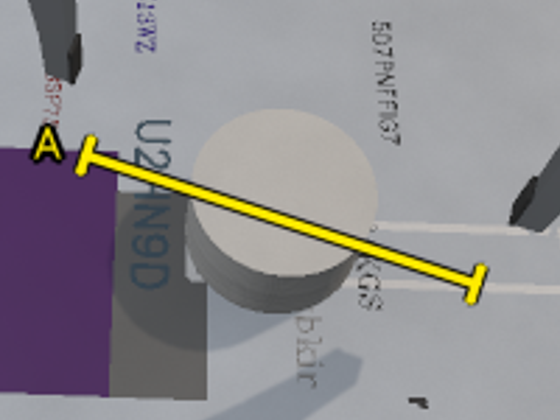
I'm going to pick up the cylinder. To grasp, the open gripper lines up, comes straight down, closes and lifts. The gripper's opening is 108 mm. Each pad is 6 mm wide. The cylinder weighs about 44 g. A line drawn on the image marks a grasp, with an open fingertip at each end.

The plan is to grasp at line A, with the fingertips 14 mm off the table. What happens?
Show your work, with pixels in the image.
Open fingertips: (86, 155) and (476, 284)
Way in: clear.
The fingers overlap it by 13 mm from their tips.
Width at the pads: 47 mm
Once gripped, the pads press on it head-on.
Weight: about 44 g
Center of mass: (277, 211), 2 mm horizontally from the middle of where it's gripped
The pads can hold that.
Answer: It's held firmly, and lifts cleanly.
